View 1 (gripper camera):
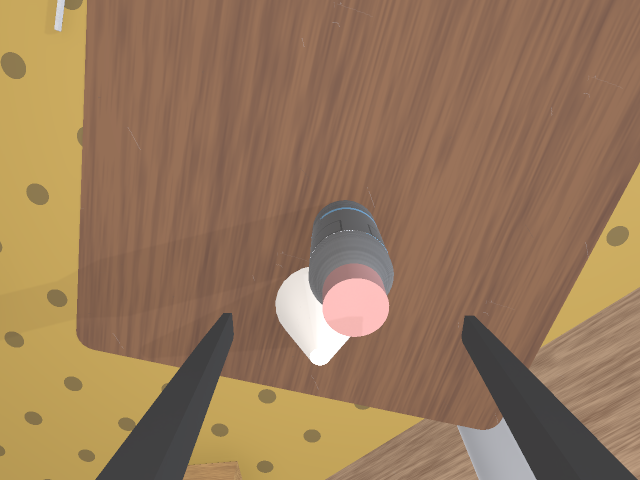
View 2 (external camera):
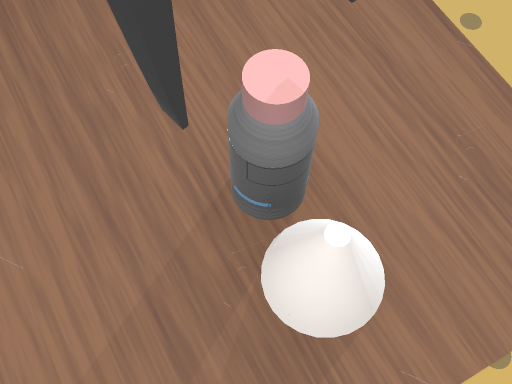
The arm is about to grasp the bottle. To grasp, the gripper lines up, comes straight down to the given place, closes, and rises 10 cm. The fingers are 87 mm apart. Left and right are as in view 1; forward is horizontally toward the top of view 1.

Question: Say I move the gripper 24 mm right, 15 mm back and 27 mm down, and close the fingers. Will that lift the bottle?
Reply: No

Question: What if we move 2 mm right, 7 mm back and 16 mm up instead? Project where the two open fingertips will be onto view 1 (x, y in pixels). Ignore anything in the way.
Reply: (228, 368) and (480, 370)

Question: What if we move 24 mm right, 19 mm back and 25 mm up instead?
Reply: (293, 415) and (554, 419)

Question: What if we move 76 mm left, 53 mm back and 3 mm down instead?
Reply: (71, 424) and (269, 426)

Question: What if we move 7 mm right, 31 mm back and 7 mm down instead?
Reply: (258, 378) and (463, 380)

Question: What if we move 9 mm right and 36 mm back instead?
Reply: (261, 400) and (472, 402)

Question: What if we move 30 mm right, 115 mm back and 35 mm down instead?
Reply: (315, 463) and (469, 465)

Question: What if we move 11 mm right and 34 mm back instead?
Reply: (266, 396) and (479, 398)

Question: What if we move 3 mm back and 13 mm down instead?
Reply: (240, 314) and (451, 316)
